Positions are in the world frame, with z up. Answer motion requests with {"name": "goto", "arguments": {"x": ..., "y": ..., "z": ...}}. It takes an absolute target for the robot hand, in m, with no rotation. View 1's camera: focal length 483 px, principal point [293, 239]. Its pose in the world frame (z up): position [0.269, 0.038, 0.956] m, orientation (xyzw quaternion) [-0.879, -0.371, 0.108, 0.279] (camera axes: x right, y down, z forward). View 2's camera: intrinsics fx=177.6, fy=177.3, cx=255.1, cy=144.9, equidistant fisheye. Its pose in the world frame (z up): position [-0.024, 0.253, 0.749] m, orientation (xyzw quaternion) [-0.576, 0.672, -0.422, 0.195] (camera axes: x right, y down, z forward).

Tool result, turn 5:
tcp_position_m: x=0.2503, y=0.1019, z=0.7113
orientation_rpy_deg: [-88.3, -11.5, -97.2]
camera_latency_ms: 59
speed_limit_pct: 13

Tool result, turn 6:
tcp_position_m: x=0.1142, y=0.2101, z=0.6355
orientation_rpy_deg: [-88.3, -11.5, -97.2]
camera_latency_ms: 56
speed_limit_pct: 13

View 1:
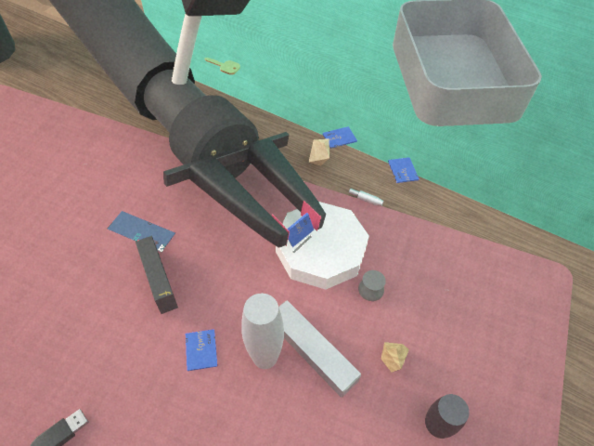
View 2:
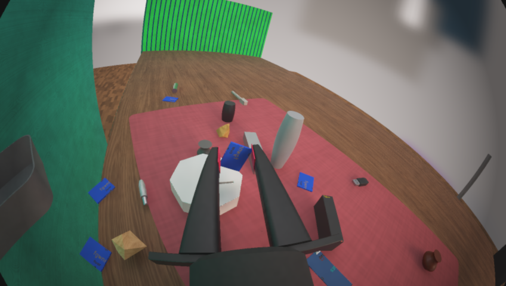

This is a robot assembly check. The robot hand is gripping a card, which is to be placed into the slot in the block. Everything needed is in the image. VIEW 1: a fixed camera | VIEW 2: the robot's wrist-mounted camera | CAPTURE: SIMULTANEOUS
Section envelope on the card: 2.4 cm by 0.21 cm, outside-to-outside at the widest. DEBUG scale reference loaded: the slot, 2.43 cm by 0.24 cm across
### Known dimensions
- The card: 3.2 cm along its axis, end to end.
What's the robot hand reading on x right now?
0.1142

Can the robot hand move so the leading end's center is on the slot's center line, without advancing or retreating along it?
{"name": "goto", "arguments": {"x": 0.1096, "y": 0.2149, "z": 0.6355}}

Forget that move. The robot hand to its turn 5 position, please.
{"name": "goto", "arguments": {"x": 0.2503, "y": 0.1019, "z": 0.7113}}
